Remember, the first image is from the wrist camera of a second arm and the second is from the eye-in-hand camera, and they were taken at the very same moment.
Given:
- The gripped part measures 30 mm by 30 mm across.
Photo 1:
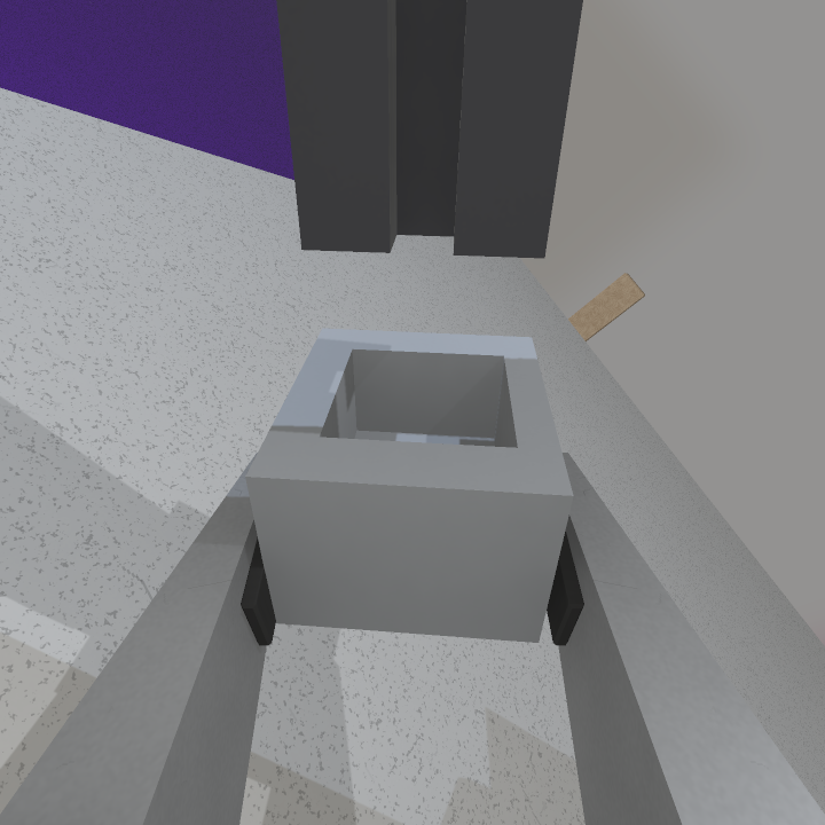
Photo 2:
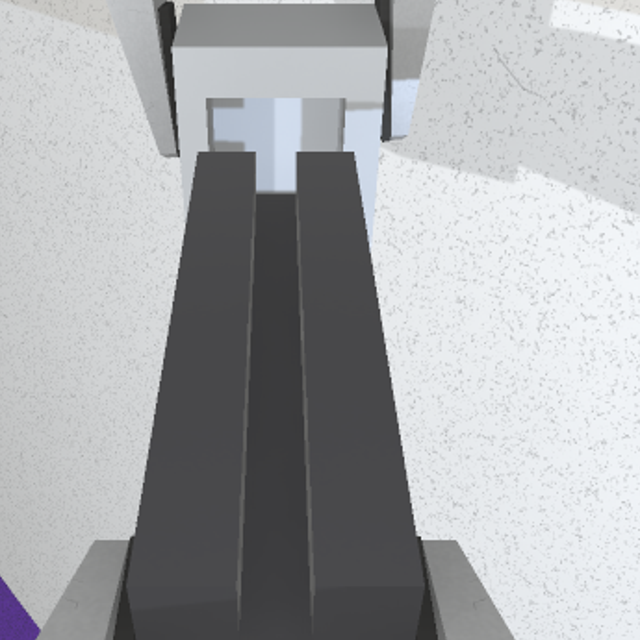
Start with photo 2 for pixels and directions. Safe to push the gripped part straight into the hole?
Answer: Yes. It's lined up and straight, so guide it straight in.
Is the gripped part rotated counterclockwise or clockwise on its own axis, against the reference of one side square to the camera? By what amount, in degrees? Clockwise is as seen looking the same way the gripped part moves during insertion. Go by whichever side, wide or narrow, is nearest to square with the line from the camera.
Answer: 0°
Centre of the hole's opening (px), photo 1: (423, 391)
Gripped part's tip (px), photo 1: (427, 223)
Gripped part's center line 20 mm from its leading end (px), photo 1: (432, 60)
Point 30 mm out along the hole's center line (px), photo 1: (428, 214)
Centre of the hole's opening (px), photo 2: (275, 166)
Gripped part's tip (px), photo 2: (275, 224)
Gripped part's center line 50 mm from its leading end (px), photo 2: (275, 369)
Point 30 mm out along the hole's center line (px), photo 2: (275, 227)
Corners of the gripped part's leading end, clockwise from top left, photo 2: (197, 151), (354, 152), (345, 289), (206, 289)
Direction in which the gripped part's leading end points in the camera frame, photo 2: [0.00, -0.68, 0.73]
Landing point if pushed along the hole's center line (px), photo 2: (275, 166)
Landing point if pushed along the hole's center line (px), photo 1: (423, 391)
